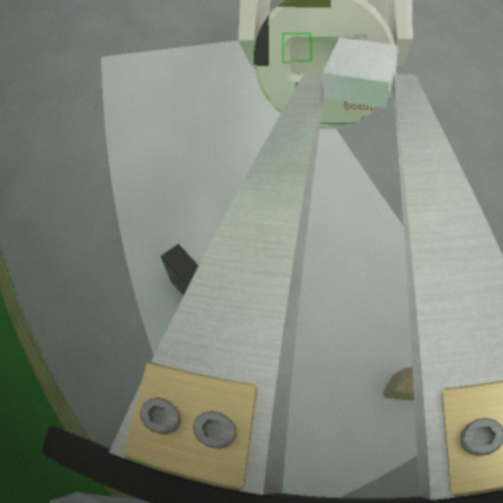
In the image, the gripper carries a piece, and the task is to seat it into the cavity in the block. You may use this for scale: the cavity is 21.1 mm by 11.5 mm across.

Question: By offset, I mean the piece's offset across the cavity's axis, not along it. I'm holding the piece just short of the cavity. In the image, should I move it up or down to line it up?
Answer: down

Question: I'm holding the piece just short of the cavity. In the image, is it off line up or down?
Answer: up

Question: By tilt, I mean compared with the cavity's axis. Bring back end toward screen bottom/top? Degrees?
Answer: Toward screen top, 19°

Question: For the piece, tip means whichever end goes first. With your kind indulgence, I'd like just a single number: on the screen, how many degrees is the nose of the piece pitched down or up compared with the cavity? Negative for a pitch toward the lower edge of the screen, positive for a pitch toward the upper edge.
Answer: +19°

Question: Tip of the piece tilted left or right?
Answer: Right

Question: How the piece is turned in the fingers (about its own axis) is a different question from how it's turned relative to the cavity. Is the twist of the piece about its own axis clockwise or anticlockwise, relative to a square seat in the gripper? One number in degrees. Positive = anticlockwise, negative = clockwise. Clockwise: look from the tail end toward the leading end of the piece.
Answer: -3

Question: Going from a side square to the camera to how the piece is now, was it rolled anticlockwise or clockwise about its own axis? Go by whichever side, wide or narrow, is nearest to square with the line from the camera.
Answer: anticlockwise
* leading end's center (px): [367, 53]
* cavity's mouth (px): [321, 60]
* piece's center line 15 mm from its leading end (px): [358, 80]
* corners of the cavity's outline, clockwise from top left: [289, 42], [354, 43], [353, 77], [290, 76]
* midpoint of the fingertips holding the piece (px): [359, 78]
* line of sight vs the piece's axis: 33°
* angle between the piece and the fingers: 10°
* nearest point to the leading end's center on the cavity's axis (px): [321, 62]
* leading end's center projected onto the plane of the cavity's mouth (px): [367, 51]
